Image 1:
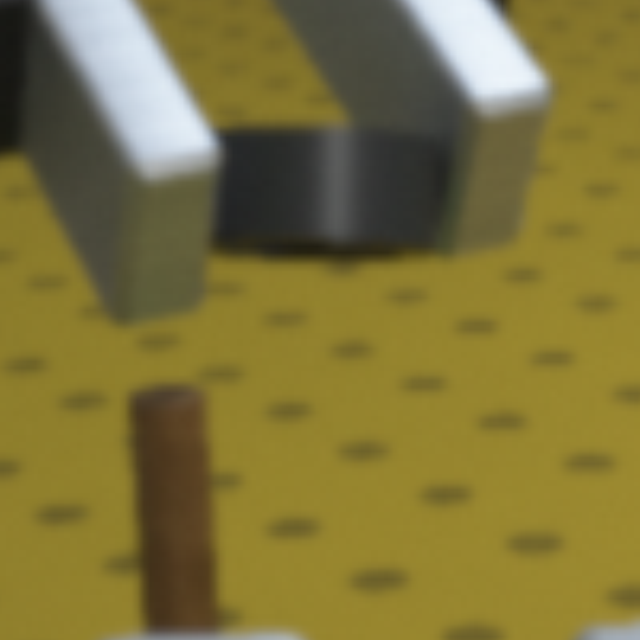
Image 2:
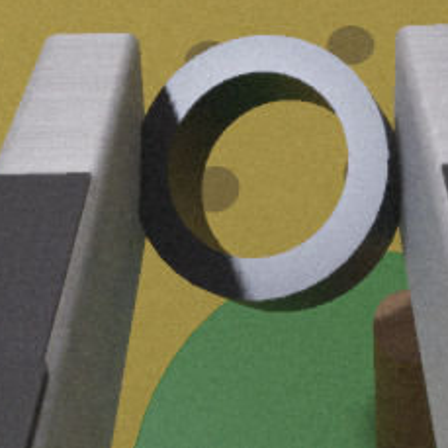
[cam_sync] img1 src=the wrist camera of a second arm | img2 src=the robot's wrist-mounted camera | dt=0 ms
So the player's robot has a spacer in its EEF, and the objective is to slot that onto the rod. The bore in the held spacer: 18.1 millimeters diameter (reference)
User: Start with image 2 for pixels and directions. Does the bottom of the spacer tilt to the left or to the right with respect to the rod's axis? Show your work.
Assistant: Bottom at [284, 184]
10 mm back along its center line: [259, 164]
If it were straight, that would be at [278, 135]
The difference has a component of 19.3 px to the left
At about 10.26 px/mm, that's 19.3 / 10.26 = 1.9 mm
Its upper end leans asin(1.9 / 10) = 11° that way, so its bottom points to the right
Answer: right

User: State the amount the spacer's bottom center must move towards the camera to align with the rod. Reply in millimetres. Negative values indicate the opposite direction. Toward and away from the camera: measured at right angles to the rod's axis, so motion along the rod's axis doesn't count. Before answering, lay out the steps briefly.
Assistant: Image 2: bottom at [284, 184], rod at [410, 325]
Image 1: bottom at [309, 252], rod at [167, 395]
Let g be the gap along the axis, d the offset away from image 2's camera, and s the offset to the right in image 2
s ≈ -12.4 mm
In image 2 it looks 12.9 mm out along the axis: 0.37 g + 0.92 d + 0.11 s = 12.9
In image 1 it looks 13.3 mm out along the axis: 0.96 g - 0.27 d - 0.1 s = 13.3
Solving: g = 15.2 mm, d = 9.4 mm
Answer: 9.4

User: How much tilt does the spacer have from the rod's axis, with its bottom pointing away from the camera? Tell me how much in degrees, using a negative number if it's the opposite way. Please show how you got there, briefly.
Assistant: Bottom at [284, 184]
10 mm back along its center line: [259, 164]
If it were straight, that would be at [278, 135]
The difference has a component of 24.9 px nearer to the camera
At about 9.08 px/mm, that's 24.9 / 9.08 = 2.7 mm
Its upper end leans asin(2.7 / 10) = 16° that way, so its bottom points further from the camera
Answer: 16
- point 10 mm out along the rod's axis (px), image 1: [161, 300]
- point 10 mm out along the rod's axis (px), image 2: [411, 286]
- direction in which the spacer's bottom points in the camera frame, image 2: [0.25, 0.39, 0.89]
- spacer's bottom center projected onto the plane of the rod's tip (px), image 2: [293, 249]
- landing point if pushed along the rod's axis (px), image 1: [316, 399]
